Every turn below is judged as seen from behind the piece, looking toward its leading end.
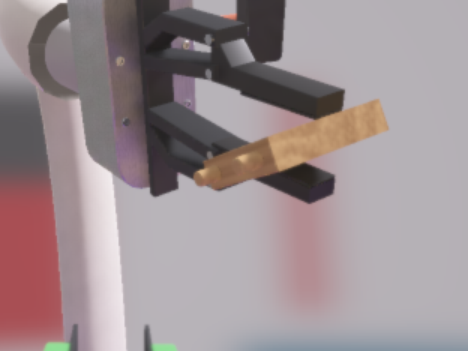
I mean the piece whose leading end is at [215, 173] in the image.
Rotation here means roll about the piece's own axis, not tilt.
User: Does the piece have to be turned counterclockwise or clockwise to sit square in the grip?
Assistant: Counterclockwise
